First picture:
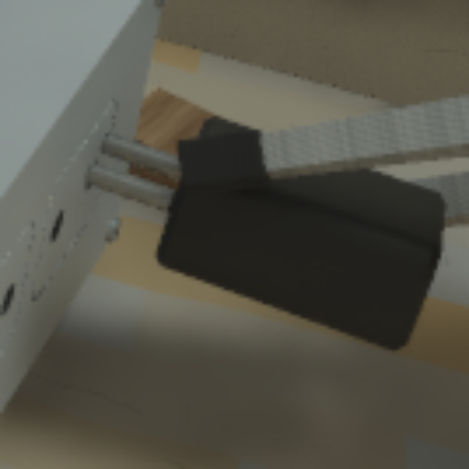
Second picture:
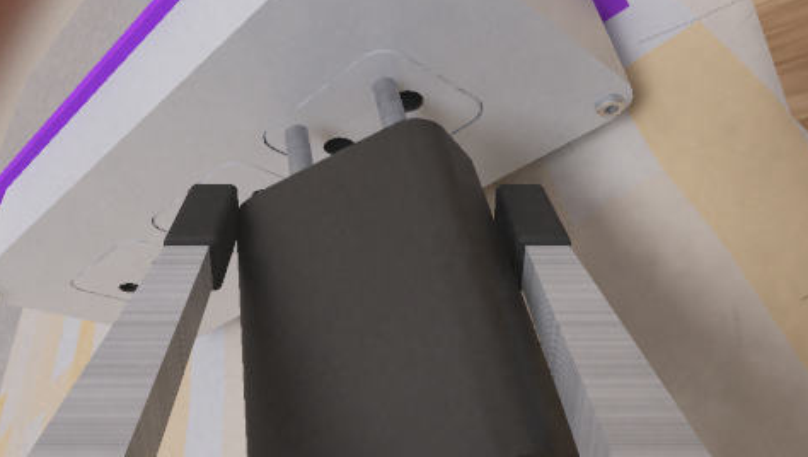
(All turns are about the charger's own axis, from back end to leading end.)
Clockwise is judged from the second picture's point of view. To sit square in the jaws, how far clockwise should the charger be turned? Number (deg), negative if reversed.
+30
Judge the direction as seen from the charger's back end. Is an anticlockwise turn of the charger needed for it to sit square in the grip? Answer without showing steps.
no
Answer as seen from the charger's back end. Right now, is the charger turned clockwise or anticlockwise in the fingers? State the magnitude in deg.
30 deg anticlockwise
